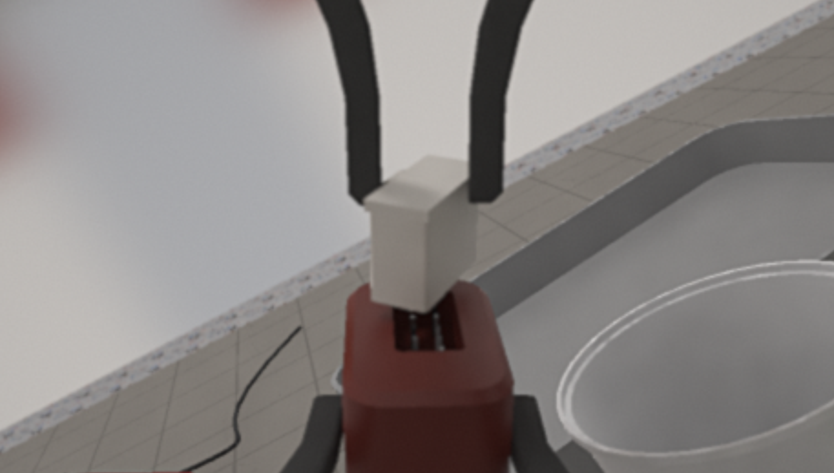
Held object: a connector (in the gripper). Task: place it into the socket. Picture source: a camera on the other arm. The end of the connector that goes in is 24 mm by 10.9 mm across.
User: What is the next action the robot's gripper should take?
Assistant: Tilt the connector's rear end 3.9 degrees farther from the camera, pivoting on its leading end. Roll it 27.5 degrees counterclockwise, as seen from its rear end. Move the connector 9.7 mm closer to the camera. Then push it straight in.

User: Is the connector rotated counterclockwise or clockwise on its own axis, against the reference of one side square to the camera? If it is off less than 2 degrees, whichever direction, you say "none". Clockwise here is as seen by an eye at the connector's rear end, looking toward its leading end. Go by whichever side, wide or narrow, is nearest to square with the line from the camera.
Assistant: Clockwise

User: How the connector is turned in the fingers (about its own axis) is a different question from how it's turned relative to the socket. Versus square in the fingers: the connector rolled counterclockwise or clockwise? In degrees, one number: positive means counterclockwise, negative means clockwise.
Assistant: -27.5

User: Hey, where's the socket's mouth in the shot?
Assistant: [425, 318]

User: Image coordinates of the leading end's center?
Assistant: [425, 279]

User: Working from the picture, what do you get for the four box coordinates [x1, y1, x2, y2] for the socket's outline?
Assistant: [391, 290, 466, 352]

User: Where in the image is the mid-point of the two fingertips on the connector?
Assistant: [425, 202]

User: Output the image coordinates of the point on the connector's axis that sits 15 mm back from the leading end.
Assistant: [427, 202]

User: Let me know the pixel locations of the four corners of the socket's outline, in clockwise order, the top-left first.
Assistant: [391, 291], [452, 290], [466, 350], [394, 352]

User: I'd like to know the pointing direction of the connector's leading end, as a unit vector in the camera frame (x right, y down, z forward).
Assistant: [-0.02, 0.88, 0.47]

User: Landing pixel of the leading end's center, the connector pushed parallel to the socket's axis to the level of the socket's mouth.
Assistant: [425, 296]

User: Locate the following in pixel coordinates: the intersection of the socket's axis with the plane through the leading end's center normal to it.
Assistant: [425, 301]
